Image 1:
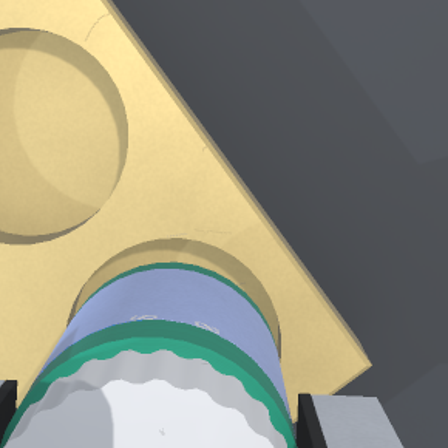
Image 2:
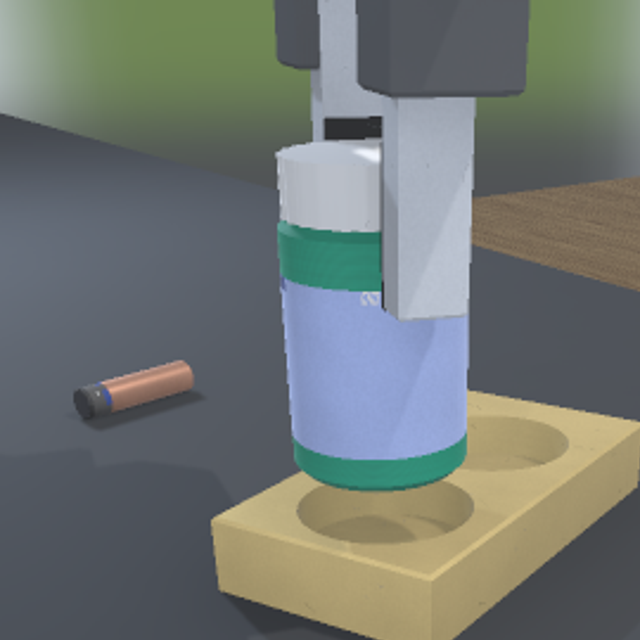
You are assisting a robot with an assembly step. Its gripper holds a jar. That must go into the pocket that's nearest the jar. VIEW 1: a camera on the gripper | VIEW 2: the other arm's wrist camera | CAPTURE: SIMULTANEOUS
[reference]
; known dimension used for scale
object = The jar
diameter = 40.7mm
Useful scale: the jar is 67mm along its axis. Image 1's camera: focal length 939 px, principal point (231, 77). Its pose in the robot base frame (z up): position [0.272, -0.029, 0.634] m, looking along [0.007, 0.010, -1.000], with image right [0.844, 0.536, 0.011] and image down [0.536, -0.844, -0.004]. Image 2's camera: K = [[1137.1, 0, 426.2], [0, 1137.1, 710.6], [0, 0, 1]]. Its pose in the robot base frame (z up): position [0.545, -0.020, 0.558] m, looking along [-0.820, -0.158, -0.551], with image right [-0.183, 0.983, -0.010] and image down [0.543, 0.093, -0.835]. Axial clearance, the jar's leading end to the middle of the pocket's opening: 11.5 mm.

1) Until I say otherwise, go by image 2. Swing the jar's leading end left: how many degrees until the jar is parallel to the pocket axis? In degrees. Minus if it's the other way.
0

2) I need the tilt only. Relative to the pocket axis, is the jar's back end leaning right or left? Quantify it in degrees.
0°
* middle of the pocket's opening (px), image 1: (173, 346)
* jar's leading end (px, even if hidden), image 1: (169, 368)
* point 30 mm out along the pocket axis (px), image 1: (163, 397)
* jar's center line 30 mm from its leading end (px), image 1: (159, 427)
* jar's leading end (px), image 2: (380, 461)
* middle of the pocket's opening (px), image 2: (385, 506)
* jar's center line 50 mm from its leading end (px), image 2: (373, 238)
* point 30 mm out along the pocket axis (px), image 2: (381, 384)
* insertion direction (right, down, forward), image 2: [0.01, 0.83, 0.55]
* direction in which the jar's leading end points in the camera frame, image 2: [0.01, 0.83, 0.55]
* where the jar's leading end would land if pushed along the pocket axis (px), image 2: (382, 507)
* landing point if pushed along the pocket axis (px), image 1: (173, 350)
